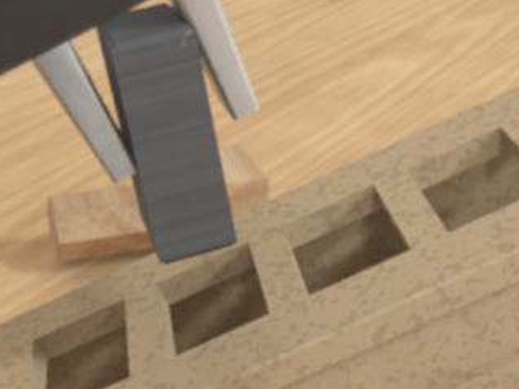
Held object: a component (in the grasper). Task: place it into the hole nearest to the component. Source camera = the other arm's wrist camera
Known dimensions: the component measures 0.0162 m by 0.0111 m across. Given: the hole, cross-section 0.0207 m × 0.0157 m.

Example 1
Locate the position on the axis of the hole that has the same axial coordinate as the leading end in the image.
(184, 251)
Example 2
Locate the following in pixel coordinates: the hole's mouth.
(209, 297)
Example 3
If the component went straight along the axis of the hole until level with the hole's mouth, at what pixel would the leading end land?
(212, 279)
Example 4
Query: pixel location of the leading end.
(188, 234)
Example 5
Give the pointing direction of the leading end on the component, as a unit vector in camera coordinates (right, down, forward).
[0.17, 0.90, 0.39]
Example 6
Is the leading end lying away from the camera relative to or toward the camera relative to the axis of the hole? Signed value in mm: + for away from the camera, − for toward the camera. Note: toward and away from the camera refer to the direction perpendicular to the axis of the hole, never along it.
+4.2
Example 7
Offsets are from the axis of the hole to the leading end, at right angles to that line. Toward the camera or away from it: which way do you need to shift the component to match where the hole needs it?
Toward
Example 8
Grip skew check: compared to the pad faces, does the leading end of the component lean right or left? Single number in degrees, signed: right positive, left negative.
-14.0
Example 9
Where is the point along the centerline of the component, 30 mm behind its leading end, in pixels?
(145, 39)
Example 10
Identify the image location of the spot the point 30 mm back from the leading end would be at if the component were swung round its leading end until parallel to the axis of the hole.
(94, 58)
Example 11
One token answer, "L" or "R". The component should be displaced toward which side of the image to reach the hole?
L
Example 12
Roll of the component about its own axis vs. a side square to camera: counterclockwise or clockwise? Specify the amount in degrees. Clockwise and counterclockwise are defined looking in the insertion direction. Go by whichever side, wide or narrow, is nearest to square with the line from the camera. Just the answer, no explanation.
Counterclockwise, 6.5°
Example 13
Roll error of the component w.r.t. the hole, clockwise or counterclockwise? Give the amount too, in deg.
Counterclockwise, 7.4°
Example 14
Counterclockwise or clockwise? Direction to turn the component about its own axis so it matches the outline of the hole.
Clockwise
